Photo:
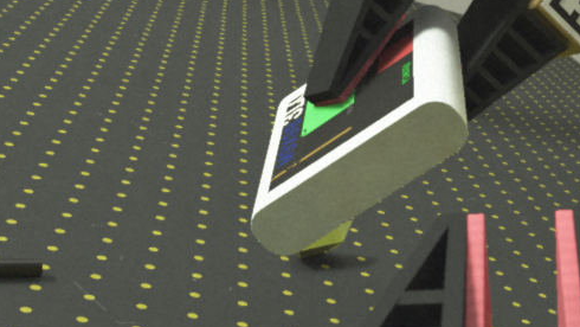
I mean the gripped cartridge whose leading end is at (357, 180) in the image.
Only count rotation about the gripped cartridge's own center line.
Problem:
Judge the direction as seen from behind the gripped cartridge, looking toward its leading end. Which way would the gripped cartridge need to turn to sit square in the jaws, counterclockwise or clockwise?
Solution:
Clockwise
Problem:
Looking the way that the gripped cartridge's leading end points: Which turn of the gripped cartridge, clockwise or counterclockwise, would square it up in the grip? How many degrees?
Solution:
9.8° clockwise
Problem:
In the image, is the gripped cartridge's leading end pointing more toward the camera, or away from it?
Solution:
Toward
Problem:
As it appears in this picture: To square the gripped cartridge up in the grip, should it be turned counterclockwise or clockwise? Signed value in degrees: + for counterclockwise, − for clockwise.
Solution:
9.8
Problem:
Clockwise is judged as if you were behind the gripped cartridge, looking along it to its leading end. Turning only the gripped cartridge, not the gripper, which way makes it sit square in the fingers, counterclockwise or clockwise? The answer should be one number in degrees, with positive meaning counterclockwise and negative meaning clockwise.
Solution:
-9.8
